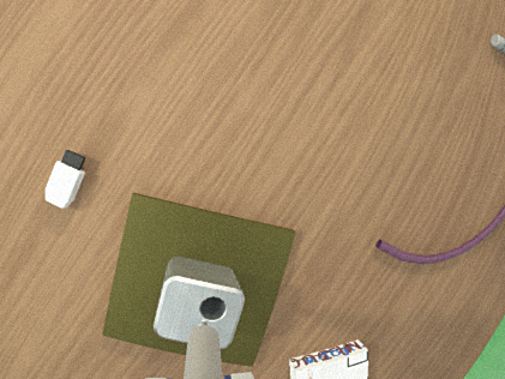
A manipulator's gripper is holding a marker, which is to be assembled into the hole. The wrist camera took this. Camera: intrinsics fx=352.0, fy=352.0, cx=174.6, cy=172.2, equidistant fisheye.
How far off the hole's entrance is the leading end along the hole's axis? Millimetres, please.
16.9 mm
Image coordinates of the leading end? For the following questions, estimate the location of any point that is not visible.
[203, 320]
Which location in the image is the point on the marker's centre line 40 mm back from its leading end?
[203, 364]
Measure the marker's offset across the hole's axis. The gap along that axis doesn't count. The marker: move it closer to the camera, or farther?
Farther
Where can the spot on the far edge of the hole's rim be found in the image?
[214, 320]
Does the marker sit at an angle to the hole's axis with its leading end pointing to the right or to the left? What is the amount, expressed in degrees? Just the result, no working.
right, 2°
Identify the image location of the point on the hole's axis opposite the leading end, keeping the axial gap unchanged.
[215, 323]
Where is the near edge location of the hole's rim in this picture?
[211, 297]
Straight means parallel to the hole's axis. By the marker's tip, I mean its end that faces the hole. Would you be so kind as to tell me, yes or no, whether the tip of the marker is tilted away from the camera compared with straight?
Yes
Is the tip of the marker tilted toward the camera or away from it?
away
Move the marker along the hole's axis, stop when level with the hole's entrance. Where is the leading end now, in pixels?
[202, 306]
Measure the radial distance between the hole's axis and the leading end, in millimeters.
5.4 mm
